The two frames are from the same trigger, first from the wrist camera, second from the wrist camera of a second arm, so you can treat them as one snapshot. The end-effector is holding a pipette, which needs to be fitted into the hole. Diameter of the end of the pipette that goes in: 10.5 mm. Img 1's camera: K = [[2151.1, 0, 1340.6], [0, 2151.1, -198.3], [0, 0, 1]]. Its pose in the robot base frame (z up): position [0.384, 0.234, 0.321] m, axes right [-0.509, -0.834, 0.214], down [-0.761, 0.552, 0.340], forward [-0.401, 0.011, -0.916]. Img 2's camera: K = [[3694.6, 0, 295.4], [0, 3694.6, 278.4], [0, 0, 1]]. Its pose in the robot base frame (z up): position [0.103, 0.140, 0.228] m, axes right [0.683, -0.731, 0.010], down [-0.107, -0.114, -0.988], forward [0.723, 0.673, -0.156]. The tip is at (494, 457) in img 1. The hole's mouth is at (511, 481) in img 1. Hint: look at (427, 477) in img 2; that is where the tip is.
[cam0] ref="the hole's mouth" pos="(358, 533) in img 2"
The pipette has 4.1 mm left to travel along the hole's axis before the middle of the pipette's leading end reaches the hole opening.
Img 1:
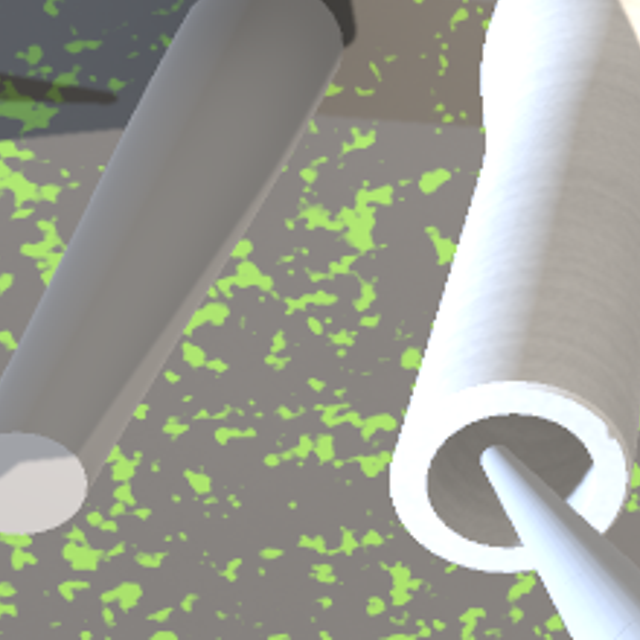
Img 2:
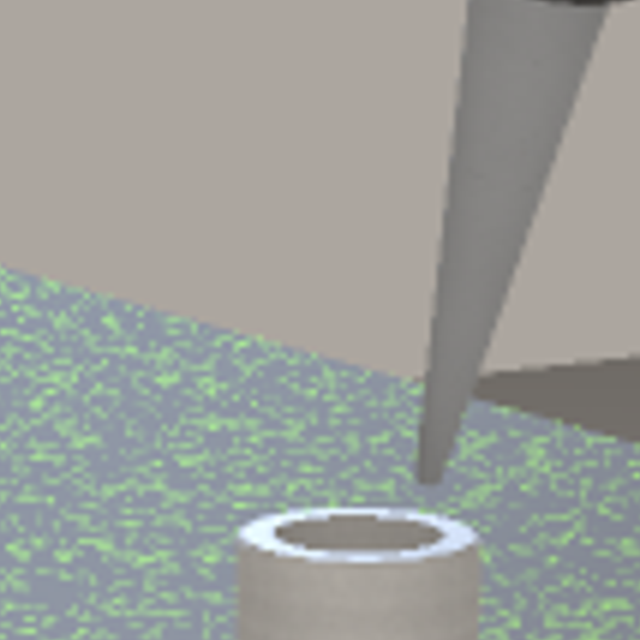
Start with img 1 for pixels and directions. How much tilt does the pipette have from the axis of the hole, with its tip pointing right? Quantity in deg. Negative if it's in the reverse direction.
-26

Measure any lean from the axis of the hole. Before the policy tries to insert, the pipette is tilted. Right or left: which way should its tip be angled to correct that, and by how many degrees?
Right, 26 degrees

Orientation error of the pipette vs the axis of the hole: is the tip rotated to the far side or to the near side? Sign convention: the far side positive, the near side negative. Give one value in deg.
11

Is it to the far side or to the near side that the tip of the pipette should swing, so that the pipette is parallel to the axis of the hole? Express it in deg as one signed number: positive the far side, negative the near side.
-11
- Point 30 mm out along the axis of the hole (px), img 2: (363, 140)
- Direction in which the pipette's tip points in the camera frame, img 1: [-0.64, -0.24, 0.72]
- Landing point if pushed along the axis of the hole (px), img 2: (427, 530)

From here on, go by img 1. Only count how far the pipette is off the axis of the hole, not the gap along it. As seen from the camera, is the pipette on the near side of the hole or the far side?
near
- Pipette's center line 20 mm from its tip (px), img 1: (594, 586)
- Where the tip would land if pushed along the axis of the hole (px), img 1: (501, 425)
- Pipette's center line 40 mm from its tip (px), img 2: (529, 34)

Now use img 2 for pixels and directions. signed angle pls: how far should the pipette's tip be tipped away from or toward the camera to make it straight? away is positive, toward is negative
-26°

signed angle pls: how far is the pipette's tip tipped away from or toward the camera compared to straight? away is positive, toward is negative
+26°
